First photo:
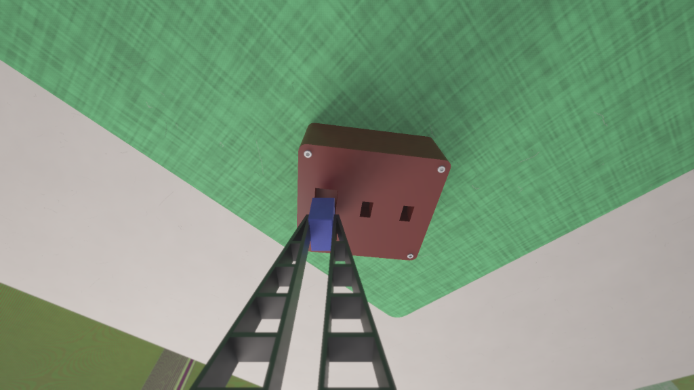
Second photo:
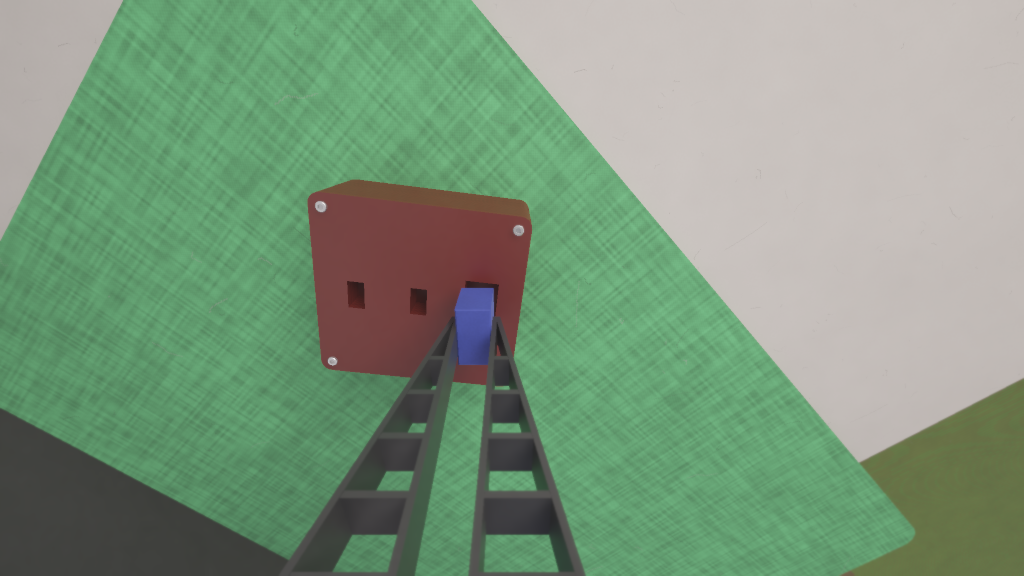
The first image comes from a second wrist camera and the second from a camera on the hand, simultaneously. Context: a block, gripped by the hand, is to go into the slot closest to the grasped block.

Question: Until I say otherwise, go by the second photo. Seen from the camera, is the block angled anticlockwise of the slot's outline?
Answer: Yes
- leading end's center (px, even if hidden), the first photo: [324, 212]
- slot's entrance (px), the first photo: [325, 205]
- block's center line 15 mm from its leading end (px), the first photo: [322, 228]
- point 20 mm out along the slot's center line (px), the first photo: [322, 225]
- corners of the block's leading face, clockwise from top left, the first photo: [313, 197], [333, 197], [334, 226], [316, 226]
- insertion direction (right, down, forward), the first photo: [0.00, -0.55, 0.83]
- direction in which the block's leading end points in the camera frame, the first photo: [0.00, -0.56, 0.83]
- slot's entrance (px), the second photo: [479, 308]
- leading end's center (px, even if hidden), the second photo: [478, 313]
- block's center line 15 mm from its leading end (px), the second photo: [475, 330]
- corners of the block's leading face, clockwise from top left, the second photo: [463, 288], [492, 288], [493, 336], [465, 336]
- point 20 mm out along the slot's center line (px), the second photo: [475, 331]
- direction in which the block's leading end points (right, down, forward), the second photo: [0.00, -0.39, 0.92]
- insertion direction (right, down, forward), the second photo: [0.00, -0.40, 0.92]
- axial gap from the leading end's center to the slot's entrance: 6.5 mm
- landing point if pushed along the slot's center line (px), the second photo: [479, 306]
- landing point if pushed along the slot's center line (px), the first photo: [325, 206]

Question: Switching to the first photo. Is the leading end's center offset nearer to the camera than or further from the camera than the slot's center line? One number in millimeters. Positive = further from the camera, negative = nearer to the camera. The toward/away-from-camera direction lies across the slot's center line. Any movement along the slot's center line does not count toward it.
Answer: 1.0
